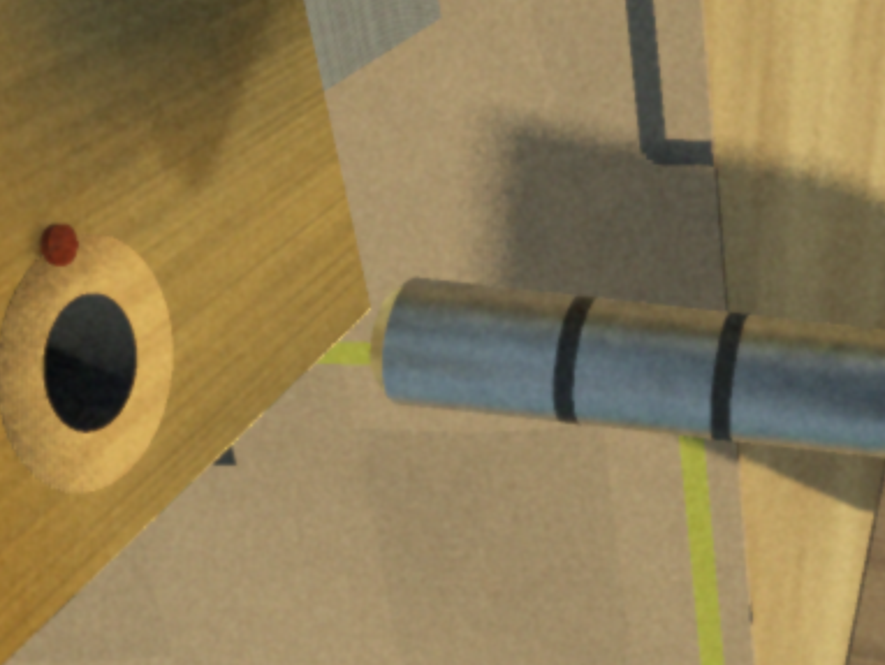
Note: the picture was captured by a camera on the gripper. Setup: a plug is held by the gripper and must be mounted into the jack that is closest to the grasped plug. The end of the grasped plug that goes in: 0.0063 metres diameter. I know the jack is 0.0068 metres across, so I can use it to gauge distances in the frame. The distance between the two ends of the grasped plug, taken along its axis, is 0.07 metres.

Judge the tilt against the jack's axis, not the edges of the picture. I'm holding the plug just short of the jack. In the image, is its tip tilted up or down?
Up
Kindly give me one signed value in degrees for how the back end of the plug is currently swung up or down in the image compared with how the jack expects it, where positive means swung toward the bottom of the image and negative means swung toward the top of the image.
+6°
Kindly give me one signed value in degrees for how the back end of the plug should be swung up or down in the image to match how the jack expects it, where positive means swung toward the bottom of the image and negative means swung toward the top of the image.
-6°
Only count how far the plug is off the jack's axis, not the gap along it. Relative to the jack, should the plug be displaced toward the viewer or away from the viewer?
Toward the viewer
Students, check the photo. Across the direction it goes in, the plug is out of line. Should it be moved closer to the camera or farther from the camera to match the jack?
Closer
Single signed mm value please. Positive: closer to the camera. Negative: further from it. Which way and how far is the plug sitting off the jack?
-3
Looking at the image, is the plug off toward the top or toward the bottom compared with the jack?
It's off toward the top of the image.
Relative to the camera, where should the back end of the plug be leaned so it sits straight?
Toward the camera
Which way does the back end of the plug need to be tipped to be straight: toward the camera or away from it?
The back end needs to be tipped toward the camera.
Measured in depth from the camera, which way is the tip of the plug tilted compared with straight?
Toward the camera
